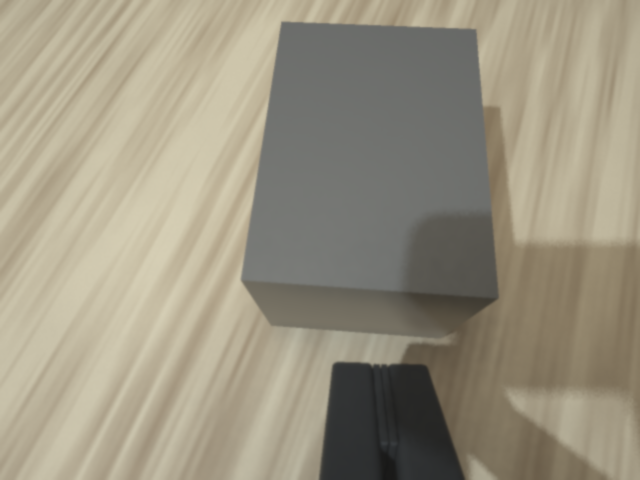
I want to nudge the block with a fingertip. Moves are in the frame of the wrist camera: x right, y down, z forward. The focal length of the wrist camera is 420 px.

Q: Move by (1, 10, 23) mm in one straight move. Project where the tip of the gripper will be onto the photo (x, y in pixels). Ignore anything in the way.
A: (367, 393)

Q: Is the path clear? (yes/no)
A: yes

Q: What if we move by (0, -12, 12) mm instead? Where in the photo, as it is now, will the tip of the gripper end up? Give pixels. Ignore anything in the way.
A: (370, 320)

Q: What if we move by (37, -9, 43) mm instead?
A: (476, 311)

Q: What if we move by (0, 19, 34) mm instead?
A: (362, 414)

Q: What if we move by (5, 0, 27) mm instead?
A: (382, 355)

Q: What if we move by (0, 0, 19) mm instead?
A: (367, 362)

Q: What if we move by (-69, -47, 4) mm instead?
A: (65, 169)

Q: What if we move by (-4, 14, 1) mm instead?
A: (358, 451)

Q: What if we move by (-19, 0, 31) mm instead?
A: (297, 350)
